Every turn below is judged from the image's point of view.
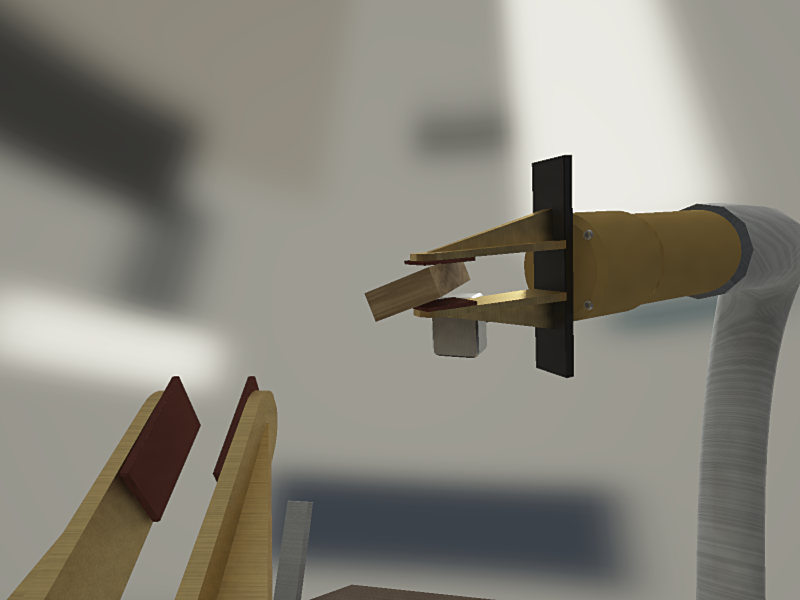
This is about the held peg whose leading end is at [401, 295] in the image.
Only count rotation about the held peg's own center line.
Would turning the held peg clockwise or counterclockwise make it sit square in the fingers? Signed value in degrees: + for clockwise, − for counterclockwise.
19
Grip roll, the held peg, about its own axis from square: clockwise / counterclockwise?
Counterclockwise
